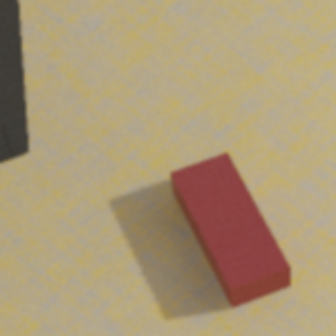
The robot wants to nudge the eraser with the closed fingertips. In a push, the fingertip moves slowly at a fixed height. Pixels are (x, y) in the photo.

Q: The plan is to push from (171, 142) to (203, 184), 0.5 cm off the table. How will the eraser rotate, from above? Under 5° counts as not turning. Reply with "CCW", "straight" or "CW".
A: straight
